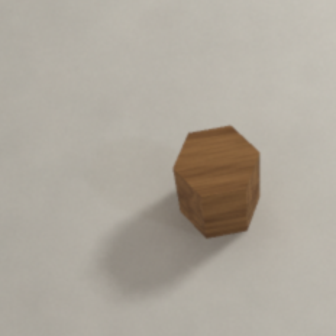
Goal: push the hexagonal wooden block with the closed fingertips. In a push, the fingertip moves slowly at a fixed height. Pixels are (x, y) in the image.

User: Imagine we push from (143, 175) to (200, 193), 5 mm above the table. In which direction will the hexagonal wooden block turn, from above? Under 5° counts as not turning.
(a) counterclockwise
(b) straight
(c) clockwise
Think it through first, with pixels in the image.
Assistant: In the image, it goes mostly right.
The center of mass is at (218, 183). Projected to the push's height, it's at (219, 199).
The push's line passes through the center of mass.
Pushing right, through the center of mass, slides it with almost no turn.
Answer: b
